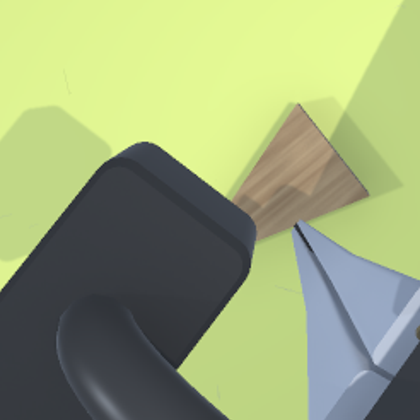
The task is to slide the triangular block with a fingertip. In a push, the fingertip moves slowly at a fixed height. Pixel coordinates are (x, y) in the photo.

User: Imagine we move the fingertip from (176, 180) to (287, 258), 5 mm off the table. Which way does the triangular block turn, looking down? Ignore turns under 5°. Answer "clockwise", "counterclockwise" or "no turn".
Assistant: counterclockwise
